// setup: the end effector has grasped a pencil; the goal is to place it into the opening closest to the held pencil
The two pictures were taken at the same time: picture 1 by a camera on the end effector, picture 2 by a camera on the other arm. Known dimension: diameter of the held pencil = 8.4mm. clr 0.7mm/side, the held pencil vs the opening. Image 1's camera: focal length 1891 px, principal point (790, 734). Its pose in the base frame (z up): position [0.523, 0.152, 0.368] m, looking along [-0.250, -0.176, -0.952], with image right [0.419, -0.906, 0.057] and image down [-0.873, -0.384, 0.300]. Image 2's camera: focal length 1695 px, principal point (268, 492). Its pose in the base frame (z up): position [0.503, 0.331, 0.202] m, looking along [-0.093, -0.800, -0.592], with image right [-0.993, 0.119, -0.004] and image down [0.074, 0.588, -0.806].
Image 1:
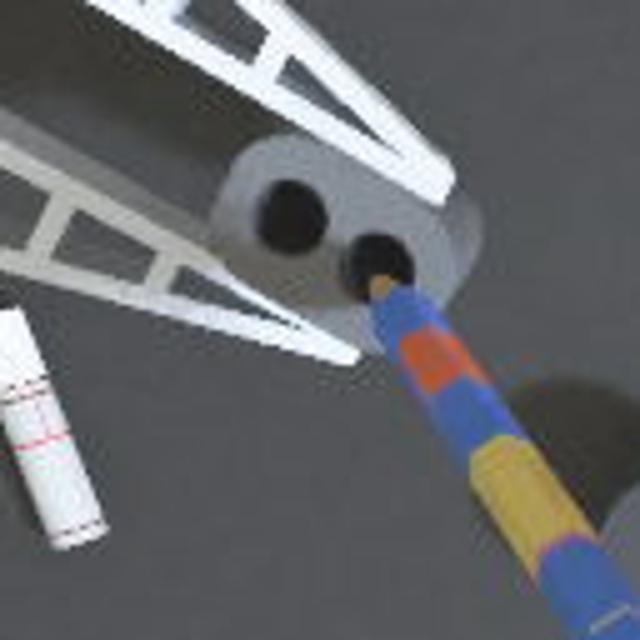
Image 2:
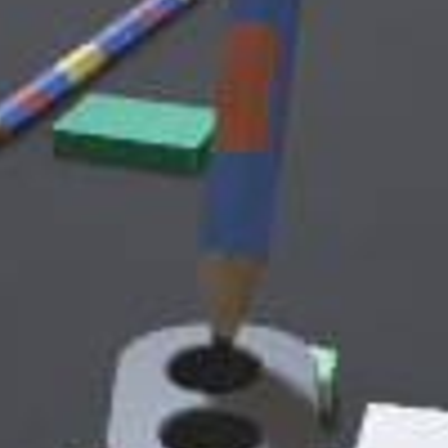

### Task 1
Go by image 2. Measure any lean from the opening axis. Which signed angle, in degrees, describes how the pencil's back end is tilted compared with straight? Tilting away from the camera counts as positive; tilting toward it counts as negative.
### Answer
+32°

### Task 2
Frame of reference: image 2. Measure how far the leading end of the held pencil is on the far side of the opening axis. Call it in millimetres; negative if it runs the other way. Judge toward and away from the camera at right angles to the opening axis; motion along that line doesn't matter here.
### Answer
-0.1

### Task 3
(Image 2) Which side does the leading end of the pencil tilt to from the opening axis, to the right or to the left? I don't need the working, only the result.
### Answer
Left
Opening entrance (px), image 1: (375, 269)
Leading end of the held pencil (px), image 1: (372, 273)
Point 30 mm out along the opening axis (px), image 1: (346, 292)
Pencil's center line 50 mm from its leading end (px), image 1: (509, 474)
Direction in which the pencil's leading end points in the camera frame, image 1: [-0.46, -0.62, 0.64]
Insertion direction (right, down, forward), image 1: [-0.09, -0.32, 0.94]
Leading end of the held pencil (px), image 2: (219, 365)
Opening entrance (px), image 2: (214, 367)
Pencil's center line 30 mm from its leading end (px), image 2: (255, 75)
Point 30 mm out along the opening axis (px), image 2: (208, 90)
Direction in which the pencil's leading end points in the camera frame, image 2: [-0.12, 0.99, 0.04]
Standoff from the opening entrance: 0.4 mm
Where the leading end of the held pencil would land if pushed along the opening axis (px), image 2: (219, 368)
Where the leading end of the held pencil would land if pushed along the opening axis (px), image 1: (373, 273)

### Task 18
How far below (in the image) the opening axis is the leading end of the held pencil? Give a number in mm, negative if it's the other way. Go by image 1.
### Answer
0.4
